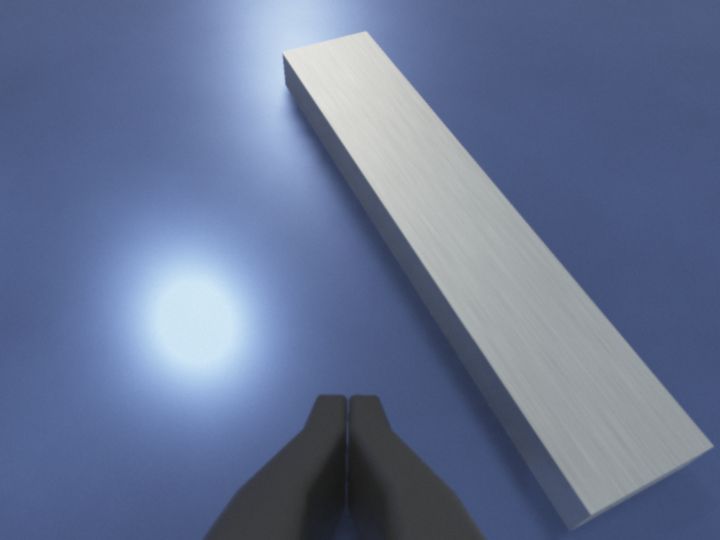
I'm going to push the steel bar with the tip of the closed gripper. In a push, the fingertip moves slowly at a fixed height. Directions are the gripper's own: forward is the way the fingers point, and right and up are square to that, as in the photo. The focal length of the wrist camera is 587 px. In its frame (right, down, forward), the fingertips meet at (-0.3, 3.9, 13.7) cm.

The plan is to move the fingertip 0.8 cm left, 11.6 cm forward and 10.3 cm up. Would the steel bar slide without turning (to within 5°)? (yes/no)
no

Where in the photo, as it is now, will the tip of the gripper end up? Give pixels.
(332, 48)

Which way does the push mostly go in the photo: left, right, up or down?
up
